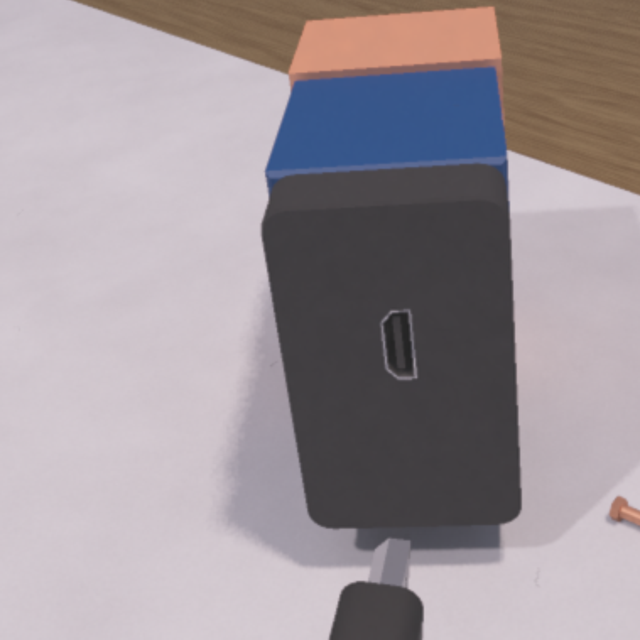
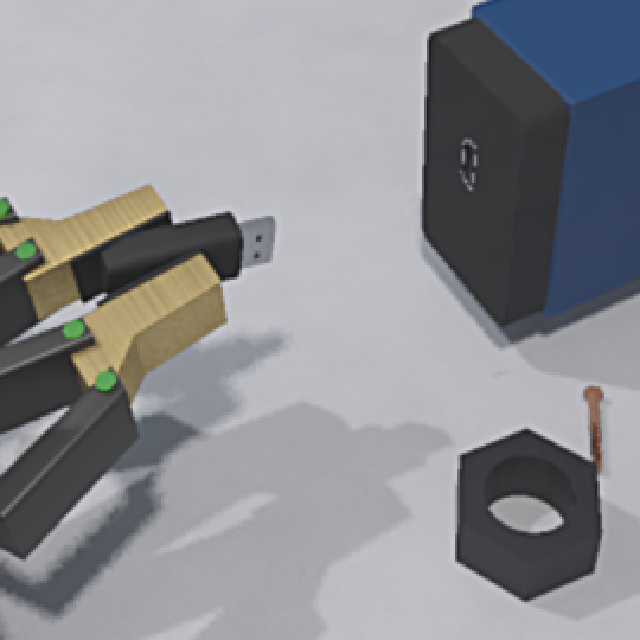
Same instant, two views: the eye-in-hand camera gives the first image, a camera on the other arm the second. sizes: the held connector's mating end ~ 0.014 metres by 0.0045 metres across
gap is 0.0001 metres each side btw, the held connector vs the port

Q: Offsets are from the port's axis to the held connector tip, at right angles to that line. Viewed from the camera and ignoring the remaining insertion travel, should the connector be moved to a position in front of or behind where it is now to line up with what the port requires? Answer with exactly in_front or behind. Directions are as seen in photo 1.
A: behind
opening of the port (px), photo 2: [468, 163]
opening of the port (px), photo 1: [398, 345]

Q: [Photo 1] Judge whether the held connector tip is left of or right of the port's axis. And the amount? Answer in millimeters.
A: right, 0.9 mm

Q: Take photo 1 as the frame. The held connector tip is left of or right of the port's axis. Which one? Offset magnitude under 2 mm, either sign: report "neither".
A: neither
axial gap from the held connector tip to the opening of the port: 55.6 mm
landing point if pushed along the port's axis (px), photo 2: [472, 155]
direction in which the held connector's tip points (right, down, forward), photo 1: [0.17, -0.37, 0.91]
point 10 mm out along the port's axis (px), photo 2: [434, 177]
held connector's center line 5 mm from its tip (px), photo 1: [385, 609]
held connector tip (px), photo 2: [271, 235]
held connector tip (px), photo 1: [391, 580]

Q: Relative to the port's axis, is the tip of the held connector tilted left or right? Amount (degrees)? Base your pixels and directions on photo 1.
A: right, 6.0°

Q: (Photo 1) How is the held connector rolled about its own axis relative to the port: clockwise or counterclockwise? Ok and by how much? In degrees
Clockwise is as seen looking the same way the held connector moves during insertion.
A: clockwise, 6.1°
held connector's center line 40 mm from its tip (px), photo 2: [108, 274]
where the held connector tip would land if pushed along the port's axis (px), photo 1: [404, 328]

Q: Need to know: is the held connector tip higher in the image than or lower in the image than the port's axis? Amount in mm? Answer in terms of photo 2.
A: higher, 1.3 mm

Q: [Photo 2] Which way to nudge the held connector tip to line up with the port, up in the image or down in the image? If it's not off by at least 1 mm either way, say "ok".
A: down
